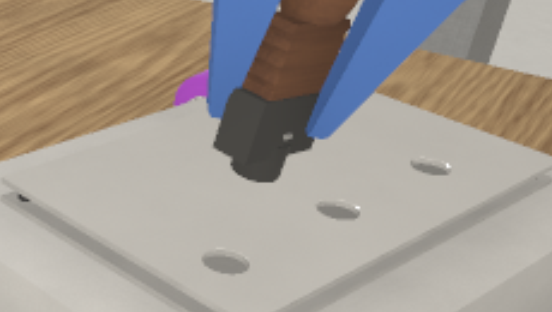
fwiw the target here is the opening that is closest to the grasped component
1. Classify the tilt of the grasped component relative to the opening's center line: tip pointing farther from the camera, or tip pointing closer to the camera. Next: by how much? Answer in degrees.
2.2 degrees closer
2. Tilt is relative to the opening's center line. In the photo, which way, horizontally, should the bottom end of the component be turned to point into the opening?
Right
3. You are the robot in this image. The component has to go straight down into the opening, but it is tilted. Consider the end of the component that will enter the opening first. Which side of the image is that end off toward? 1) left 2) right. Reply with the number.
1
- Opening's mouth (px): (226, 261)
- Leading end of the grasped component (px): (254, 171)
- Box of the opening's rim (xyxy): [202, 249, 249, 273]
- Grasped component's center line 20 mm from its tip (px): (281, 94)
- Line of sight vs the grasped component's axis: 68.1 degrees
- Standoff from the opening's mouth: 2.66 cm
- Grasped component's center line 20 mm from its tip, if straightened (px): (271, 93)
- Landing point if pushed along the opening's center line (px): (234, 264)
